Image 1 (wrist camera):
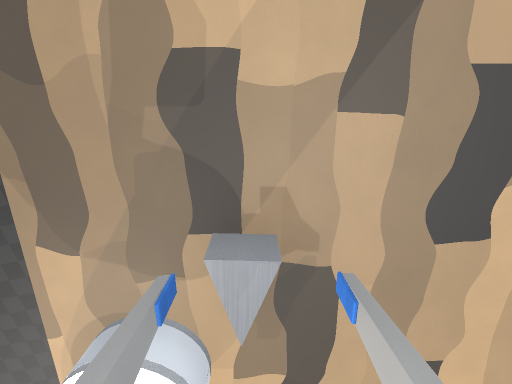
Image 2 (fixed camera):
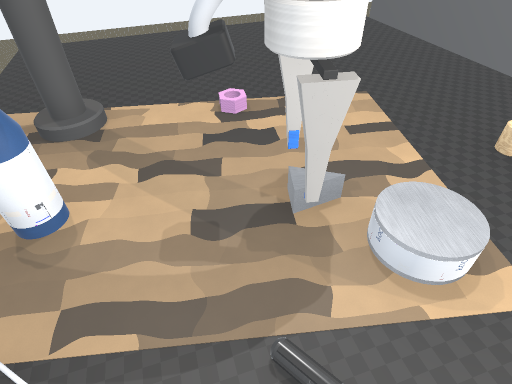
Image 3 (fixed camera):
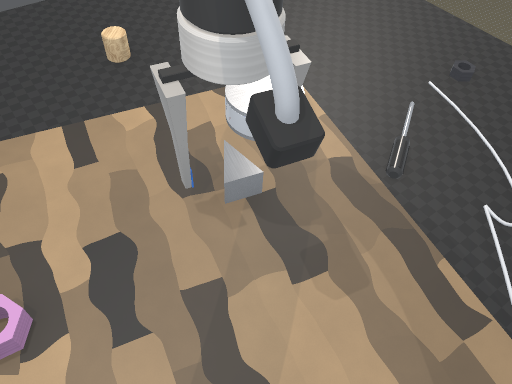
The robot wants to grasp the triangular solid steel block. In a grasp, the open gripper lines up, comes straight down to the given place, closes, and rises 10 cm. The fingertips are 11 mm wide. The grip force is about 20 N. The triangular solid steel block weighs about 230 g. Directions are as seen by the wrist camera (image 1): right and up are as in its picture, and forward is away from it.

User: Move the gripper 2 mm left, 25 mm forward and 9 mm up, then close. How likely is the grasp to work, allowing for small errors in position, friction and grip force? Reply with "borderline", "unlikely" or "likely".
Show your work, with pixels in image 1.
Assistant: Open fingertips: (186, 251) and (319, 249)
Their height above the table: 6 mm
Way in: clear.
The fingers overlap it by 24 mm from their tips.
Width at the pads: 36 mm
Once gripped, the pads press on it about 20° from head-on.
Weight: about 230 g
Center of mass: (243, 274), 10 mm horizontally from the middle of where it's gripped
The pads can hold that.
Answer: likely
